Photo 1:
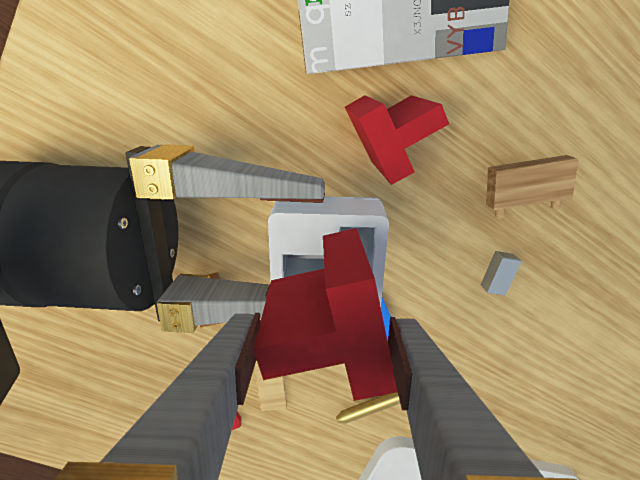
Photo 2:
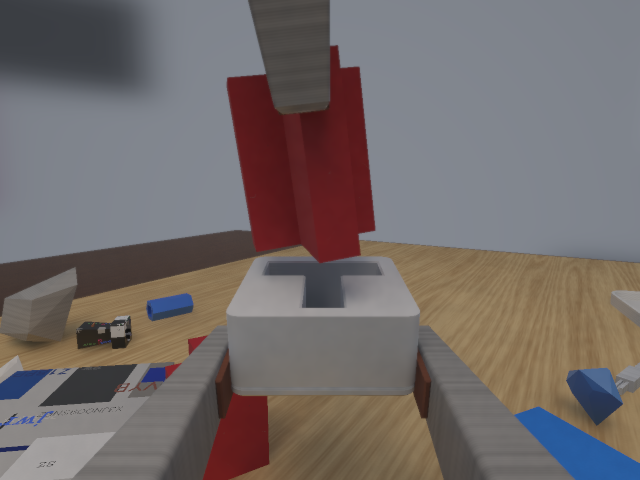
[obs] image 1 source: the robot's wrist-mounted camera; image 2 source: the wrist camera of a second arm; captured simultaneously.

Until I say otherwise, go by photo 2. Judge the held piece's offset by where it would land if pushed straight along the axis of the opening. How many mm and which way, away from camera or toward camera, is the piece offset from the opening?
3 mm toward the camera.
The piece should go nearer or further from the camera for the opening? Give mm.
Further, 3 mm.
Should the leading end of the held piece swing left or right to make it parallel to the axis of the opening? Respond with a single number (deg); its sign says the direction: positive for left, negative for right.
7
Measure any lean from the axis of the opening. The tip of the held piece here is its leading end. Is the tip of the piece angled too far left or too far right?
Too far right
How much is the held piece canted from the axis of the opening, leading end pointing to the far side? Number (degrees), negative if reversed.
-2
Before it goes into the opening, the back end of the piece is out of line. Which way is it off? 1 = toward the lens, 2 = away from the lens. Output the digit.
2
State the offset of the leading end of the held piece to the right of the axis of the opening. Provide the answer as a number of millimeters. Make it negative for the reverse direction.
0
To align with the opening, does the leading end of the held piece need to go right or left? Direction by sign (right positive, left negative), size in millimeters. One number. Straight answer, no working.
0
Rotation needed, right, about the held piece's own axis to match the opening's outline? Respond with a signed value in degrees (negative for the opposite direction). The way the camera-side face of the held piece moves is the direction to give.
-14
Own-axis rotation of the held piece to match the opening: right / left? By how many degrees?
Left, 14°
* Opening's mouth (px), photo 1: (327, 267)
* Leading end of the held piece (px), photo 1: (320, 282)
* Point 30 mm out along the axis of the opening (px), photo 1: (326, 307)
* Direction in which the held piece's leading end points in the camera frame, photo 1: [-0.02, -0.31, 0.95]
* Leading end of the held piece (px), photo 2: (322, 244)
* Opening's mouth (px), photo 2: (323, 280)
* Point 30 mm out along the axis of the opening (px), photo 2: (323, 184)
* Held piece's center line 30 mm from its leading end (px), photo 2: (308, 141)
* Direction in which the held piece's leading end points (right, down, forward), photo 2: [0.13, 0.97, 0.22]
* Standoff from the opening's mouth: 13 mm
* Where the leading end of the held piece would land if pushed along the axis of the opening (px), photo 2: (322, 283)
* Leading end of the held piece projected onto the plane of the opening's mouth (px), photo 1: (320, 267)
